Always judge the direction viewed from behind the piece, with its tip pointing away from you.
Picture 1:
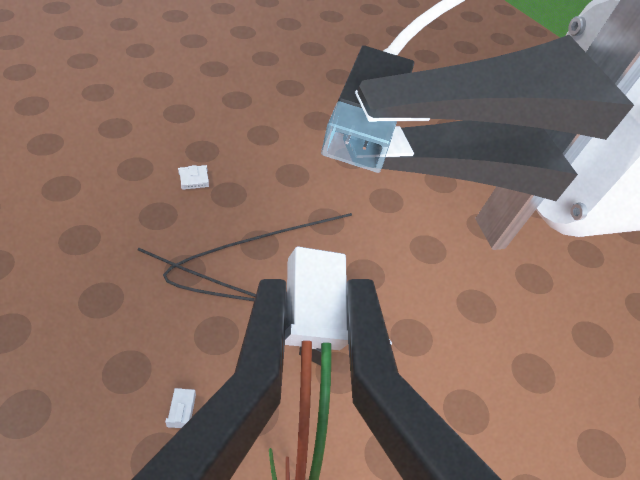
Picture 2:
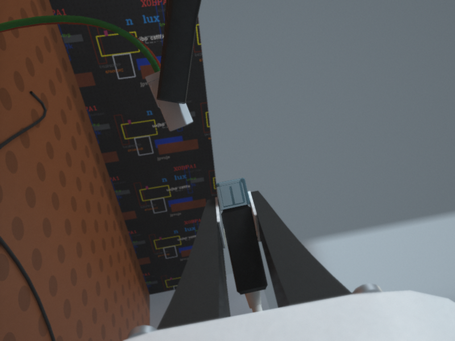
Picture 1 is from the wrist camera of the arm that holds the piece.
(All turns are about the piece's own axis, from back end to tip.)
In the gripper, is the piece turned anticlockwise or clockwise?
clockwise
